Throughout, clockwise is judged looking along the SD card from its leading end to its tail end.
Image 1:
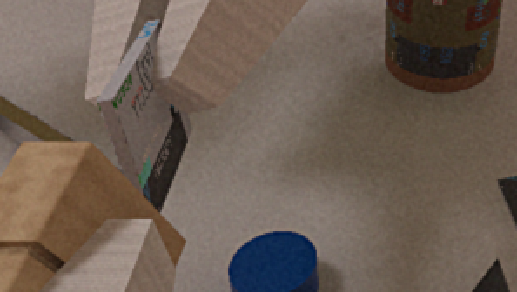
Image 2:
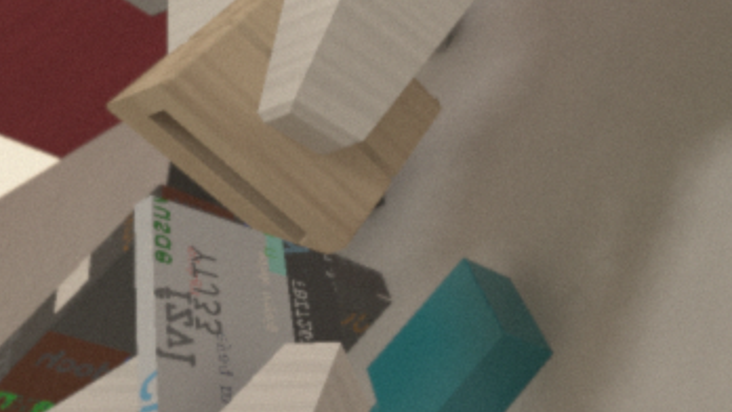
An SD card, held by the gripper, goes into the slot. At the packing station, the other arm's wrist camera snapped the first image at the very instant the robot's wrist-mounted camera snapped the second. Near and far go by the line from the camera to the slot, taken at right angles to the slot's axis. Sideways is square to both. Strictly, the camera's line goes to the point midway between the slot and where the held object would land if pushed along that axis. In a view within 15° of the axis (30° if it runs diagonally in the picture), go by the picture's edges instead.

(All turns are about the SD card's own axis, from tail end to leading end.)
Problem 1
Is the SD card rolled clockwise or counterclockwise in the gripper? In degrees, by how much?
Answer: 21° clockwise
